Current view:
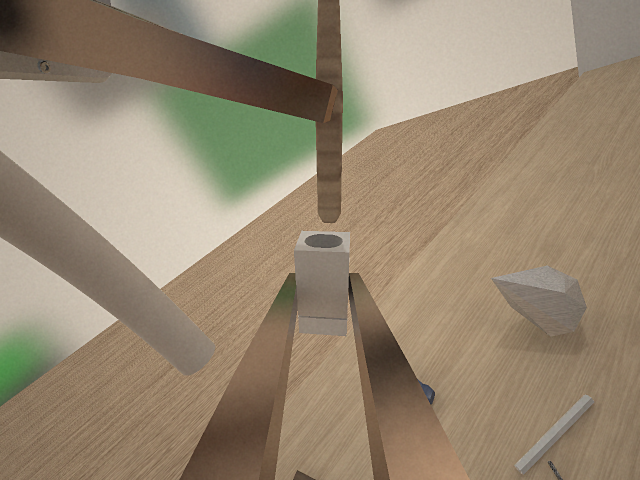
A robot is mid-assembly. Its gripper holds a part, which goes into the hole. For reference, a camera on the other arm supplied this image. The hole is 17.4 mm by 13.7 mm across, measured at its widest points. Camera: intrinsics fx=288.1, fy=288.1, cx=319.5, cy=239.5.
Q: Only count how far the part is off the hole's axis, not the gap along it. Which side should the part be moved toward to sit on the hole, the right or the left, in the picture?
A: left
